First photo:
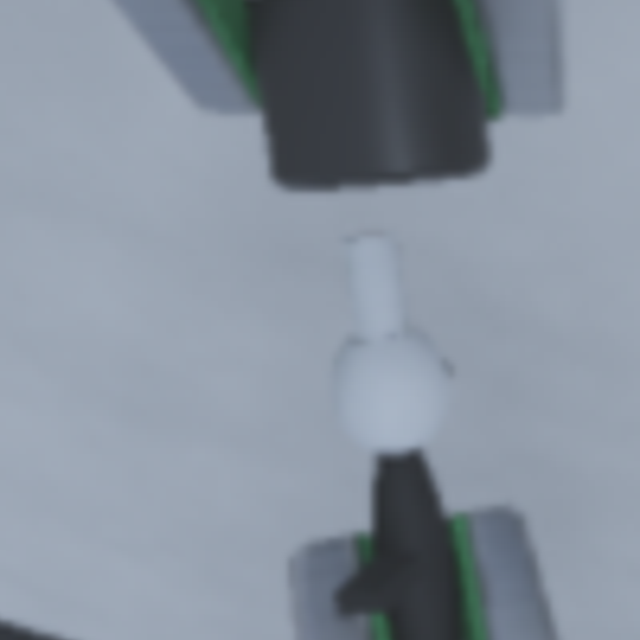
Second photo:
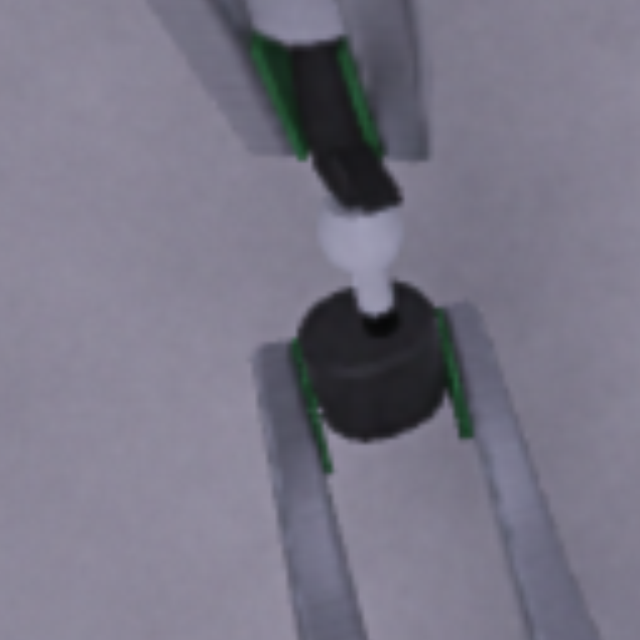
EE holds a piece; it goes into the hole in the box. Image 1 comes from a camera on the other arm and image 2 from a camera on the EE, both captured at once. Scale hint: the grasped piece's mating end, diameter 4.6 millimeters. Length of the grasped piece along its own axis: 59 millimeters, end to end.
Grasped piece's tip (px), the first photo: (369, 235)
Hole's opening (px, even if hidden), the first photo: (362, 185)
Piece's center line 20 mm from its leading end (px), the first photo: (400, 461)
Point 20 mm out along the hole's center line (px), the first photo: (394, 414)
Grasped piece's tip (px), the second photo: (376, 301)
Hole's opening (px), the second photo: (380, 322)
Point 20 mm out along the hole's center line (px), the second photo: (356, 215)
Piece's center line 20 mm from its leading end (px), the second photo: (351, 188)
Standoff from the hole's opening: 4.3 mm
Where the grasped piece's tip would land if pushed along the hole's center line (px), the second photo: (380, 322)
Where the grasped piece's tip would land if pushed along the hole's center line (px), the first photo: (362, 185)
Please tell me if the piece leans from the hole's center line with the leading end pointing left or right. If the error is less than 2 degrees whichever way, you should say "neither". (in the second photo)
neither
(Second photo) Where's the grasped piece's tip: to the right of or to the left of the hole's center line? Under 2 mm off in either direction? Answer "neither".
neither
